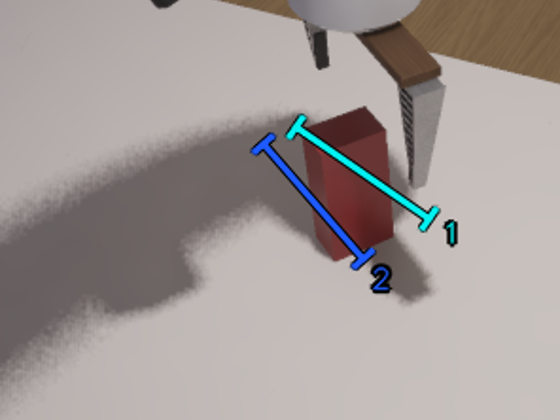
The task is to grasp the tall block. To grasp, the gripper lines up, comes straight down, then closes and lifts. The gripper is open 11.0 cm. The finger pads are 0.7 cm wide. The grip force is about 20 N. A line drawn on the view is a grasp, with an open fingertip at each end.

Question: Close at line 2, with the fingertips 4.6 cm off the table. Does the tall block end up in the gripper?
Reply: No
